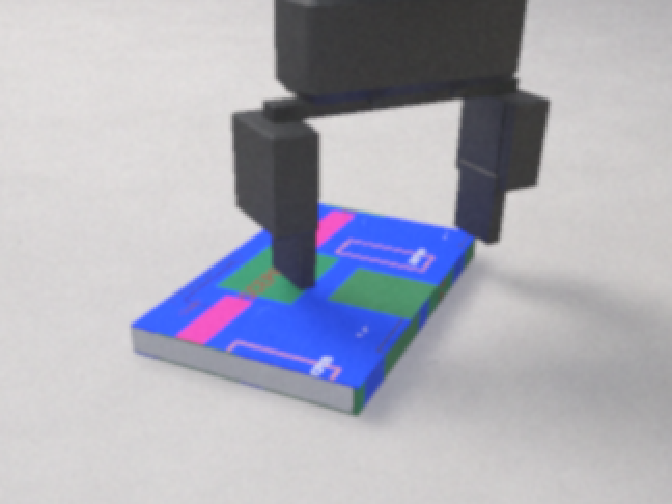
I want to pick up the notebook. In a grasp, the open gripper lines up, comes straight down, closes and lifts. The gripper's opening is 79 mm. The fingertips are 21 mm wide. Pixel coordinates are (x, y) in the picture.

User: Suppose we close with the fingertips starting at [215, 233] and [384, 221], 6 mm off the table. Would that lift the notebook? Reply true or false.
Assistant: false
